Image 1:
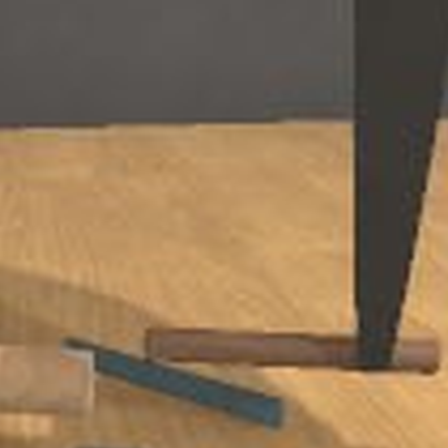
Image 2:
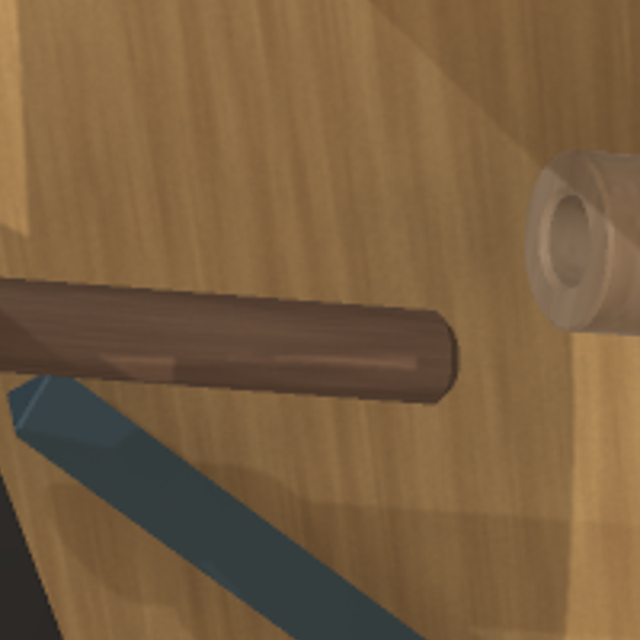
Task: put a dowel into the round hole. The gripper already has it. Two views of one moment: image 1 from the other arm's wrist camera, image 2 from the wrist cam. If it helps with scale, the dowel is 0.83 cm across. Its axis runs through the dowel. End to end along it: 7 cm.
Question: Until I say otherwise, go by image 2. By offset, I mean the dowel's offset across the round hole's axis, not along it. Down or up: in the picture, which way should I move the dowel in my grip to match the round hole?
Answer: up
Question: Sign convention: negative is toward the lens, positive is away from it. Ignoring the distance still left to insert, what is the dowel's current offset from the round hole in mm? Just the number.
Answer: -4
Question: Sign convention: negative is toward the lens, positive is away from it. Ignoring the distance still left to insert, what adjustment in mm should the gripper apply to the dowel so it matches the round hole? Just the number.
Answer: 4
